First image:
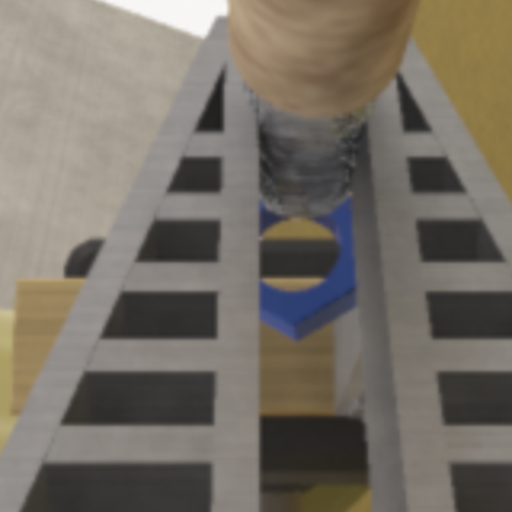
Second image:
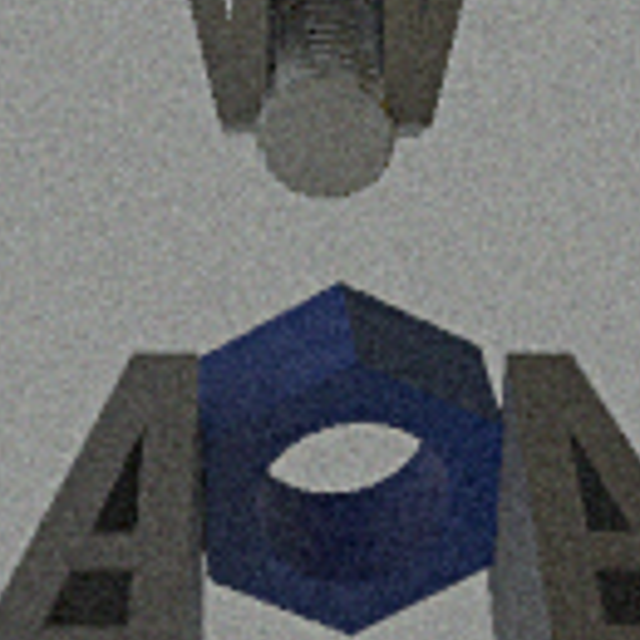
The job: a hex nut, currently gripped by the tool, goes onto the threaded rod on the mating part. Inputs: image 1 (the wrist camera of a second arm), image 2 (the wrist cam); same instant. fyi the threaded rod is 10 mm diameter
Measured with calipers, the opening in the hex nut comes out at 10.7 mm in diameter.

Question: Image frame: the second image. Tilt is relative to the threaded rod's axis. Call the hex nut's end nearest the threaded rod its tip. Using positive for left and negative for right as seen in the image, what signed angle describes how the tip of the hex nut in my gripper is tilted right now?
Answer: 5°

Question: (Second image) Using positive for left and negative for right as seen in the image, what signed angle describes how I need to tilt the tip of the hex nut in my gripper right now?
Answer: -5°

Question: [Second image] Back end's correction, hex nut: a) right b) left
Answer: b
